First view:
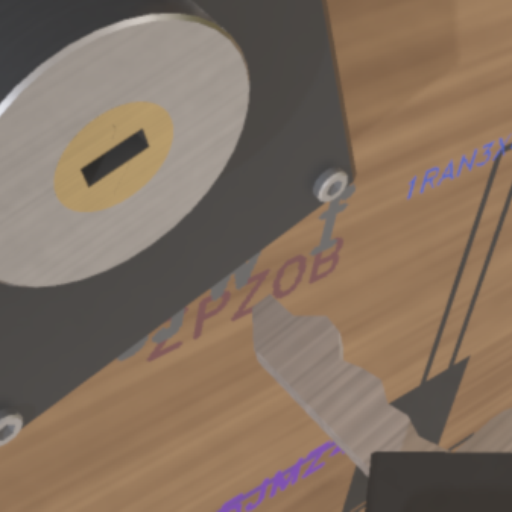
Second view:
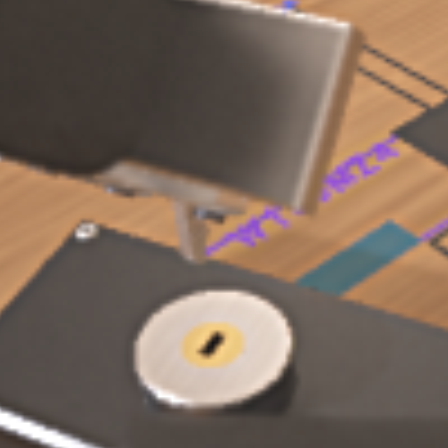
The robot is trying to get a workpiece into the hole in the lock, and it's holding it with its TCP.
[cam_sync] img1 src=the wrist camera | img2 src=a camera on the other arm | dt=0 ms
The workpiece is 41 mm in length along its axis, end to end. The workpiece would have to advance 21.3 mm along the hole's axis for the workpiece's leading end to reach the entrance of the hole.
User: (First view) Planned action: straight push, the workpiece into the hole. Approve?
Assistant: Yes. It's lined up and straight, so guide it straight in.
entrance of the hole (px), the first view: (115, 157)
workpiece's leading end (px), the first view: (263, 308)
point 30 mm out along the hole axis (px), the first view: (330, 376)
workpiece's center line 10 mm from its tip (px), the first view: (341, 387)
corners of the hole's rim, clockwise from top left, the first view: (79, 168), (142, 127), (149, 146), (88, 187)
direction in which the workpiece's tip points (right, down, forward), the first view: [-0.70, -0.56, 0.44]
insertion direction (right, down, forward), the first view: [-0.70, -0.56, 0.44]
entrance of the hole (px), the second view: (212, 344)
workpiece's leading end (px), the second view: (198, 259)
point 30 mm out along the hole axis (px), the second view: (192, 221)
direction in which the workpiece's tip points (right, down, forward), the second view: [0.05, 0.71, 0.70]
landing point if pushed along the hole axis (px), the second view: (213, 344)
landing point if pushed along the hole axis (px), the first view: (115, 157)
